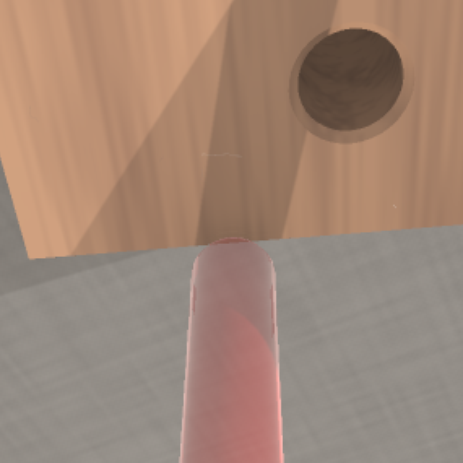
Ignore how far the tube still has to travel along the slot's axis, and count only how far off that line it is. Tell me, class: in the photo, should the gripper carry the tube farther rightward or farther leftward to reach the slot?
It should carry it farther rightward.
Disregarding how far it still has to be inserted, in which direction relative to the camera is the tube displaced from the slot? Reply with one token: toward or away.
away
